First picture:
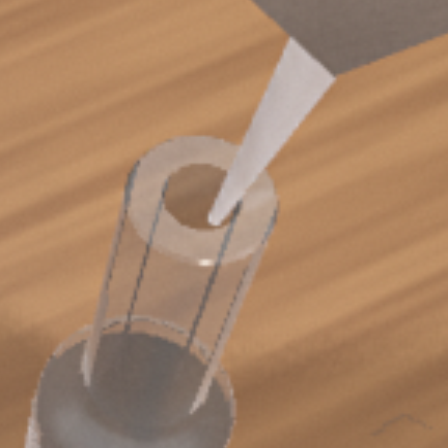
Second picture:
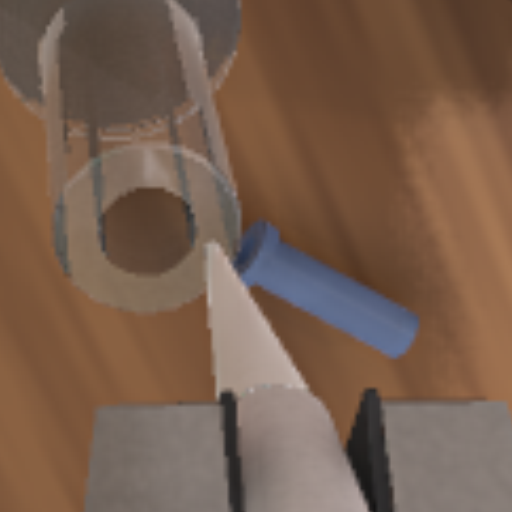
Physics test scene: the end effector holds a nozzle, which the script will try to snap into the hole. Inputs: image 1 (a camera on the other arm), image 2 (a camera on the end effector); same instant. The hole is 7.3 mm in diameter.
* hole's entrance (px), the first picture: (202, 196)
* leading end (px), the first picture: (214, 219)
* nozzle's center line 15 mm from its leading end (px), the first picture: (278, 115)
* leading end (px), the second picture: (211, 249)
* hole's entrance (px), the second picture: (147, 231)
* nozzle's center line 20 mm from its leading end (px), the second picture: (245, 350)
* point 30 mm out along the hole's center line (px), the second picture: (180, 452)
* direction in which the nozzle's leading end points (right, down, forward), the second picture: [-0.02, -0.32, 0.95]
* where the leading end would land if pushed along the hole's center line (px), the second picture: (207, 230)
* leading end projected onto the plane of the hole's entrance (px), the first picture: (208, 238)

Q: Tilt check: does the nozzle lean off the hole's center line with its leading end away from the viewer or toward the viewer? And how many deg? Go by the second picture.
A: 8 degrees away

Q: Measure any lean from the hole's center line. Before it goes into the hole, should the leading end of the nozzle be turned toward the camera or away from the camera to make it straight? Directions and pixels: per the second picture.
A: toward
